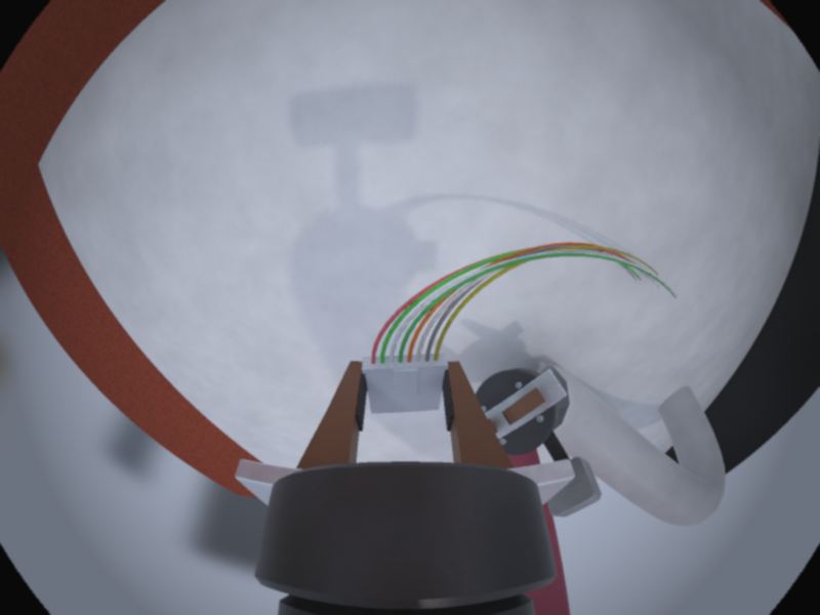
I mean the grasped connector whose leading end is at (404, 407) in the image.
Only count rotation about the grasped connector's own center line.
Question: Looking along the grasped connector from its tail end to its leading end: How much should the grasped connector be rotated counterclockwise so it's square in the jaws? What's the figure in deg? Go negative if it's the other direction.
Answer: -4
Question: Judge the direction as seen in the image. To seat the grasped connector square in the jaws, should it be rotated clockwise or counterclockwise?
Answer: clockwise
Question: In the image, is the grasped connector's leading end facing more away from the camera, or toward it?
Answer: away
